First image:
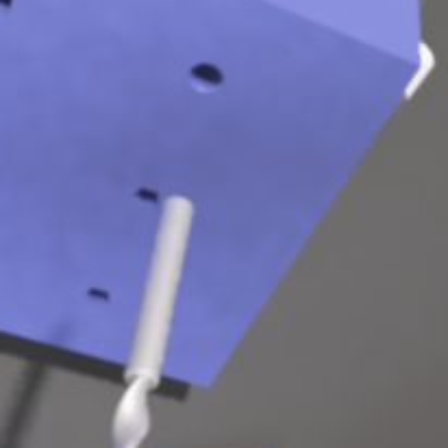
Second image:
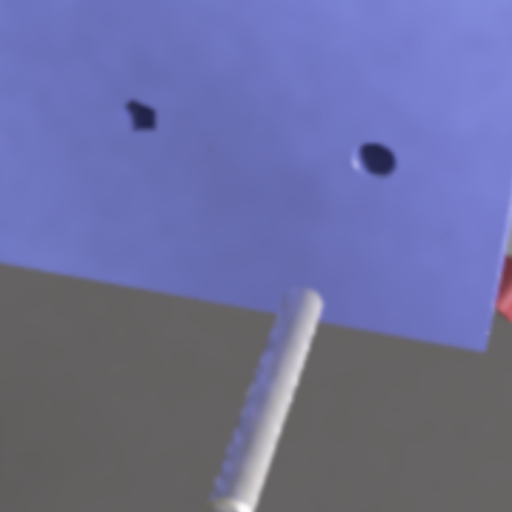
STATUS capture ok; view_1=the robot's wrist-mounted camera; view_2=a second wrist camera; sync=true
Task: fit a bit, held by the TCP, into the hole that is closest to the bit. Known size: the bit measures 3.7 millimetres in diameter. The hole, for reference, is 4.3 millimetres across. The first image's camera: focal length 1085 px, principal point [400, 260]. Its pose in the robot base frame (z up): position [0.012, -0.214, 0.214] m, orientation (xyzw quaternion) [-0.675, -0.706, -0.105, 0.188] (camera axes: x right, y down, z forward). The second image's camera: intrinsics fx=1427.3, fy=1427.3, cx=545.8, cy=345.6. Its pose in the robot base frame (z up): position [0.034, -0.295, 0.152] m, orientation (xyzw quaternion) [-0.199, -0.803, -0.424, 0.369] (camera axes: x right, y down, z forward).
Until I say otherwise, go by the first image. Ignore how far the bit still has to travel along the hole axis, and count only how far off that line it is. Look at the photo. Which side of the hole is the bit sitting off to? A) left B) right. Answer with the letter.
A

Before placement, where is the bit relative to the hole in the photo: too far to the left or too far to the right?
It's too far to the left.

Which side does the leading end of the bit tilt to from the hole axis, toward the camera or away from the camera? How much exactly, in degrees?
1° away

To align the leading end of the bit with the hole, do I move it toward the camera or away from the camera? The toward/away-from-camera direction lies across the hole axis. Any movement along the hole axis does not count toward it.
Toward

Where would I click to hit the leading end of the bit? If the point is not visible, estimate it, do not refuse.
[178, 205]

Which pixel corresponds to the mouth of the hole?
[205, 77]

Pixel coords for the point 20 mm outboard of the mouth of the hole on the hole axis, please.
[190, 176]

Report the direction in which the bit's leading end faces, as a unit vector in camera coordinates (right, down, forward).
[0.01, -0.72, 0.69]

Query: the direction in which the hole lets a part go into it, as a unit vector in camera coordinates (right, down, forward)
[-0.03, -0.73, 0.68]

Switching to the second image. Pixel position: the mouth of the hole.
[374, 160]

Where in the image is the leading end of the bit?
[303, 299]

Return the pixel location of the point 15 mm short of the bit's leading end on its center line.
[265, 408]

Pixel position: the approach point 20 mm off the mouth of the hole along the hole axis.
[334, 283]

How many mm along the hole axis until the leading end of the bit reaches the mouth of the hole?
23 mm

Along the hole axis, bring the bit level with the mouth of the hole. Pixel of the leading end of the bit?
[353, 153]

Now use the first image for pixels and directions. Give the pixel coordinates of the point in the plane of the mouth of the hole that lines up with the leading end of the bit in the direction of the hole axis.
[197, 88]
